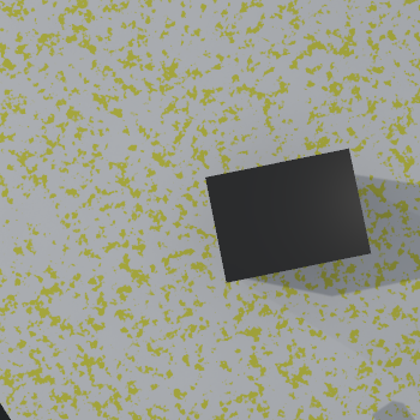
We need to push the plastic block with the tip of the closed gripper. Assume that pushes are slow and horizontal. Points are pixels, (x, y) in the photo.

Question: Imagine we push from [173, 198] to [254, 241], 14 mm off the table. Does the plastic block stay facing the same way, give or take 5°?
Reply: No.

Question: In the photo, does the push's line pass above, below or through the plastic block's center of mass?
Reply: Below it

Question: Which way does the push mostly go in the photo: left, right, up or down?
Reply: right
